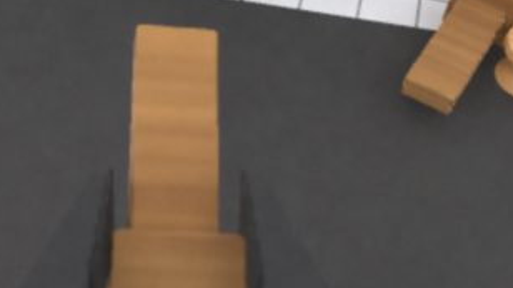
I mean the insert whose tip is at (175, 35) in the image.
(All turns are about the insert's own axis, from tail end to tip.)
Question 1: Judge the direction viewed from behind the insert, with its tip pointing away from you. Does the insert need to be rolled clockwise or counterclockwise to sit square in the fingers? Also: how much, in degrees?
counterclockwise, 7°
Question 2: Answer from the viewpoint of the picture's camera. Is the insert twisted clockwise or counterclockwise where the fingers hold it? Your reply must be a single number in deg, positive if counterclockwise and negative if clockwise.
-7
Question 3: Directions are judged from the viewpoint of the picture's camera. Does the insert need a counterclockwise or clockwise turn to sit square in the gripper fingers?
counterclockwise
